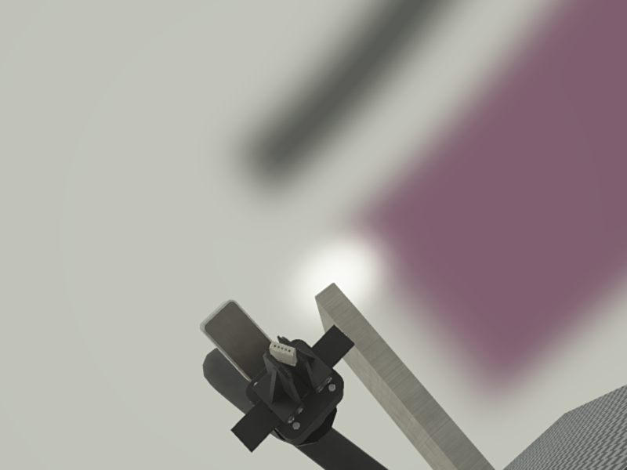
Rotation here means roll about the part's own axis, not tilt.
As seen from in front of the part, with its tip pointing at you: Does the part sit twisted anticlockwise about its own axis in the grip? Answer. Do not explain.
yes

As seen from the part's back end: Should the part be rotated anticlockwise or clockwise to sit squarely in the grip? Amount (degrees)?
25° anticlockwise
